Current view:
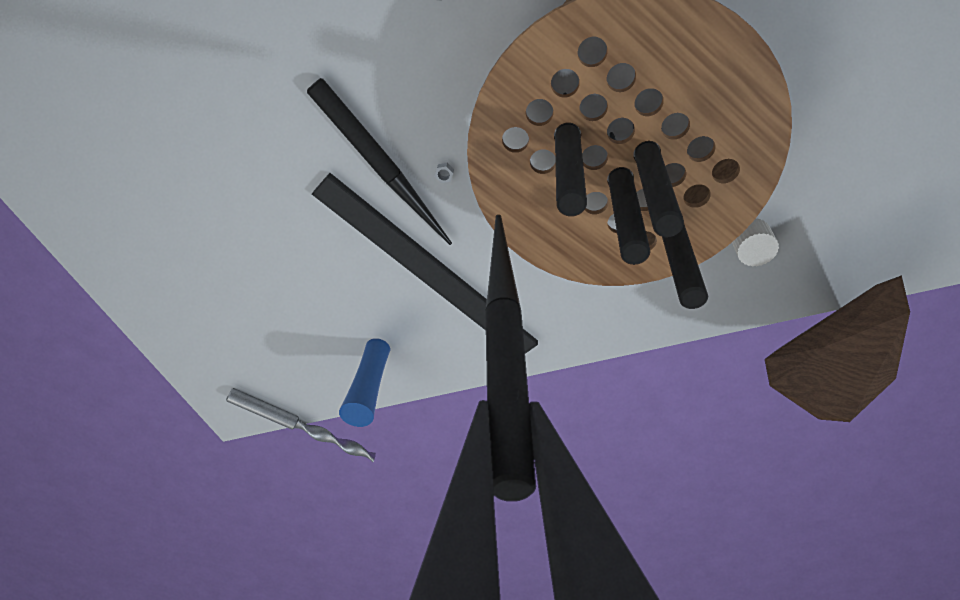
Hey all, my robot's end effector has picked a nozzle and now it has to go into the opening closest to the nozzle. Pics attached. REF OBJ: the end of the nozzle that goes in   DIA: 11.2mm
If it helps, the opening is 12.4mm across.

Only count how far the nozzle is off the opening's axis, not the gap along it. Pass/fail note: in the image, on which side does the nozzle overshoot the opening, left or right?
Left

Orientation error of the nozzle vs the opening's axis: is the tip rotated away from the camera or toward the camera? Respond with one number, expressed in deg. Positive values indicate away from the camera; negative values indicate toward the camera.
-3

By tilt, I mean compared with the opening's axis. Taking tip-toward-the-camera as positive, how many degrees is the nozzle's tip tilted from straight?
3 degrees

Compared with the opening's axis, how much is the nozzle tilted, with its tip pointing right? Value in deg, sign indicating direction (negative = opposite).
-6

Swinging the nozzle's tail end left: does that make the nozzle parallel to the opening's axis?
Yes

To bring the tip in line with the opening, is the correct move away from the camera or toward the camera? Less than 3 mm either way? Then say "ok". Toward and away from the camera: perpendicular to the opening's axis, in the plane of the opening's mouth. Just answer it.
Toward

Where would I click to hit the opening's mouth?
(515, 140)

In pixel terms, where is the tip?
(498, 216)

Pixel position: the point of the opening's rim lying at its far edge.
(513, 152)

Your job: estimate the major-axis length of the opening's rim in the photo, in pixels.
27 px

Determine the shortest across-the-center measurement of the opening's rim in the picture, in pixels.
25 px

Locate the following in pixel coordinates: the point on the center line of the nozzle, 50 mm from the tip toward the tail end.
(502, 303)

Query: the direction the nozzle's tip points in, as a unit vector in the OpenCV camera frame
[-0.01, -0.65, 0.76]

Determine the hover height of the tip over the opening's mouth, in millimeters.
64.7 mm

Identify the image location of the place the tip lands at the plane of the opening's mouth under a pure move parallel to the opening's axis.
(507, 146)

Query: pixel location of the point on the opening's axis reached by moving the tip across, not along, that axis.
(508, 209)
